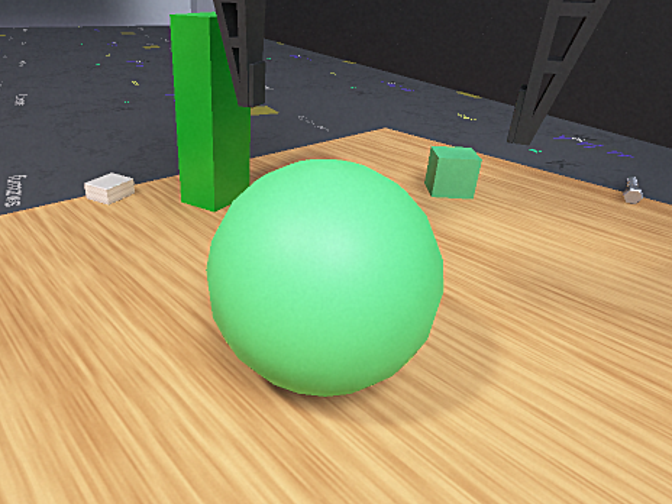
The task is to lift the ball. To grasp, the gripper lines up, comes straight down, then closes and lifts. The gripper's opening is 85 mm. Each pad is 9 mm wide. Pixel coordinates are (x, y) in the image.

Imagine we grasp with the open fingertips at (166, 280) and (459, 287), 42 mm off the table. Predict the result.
It's held firmly, and lifts cleanly.
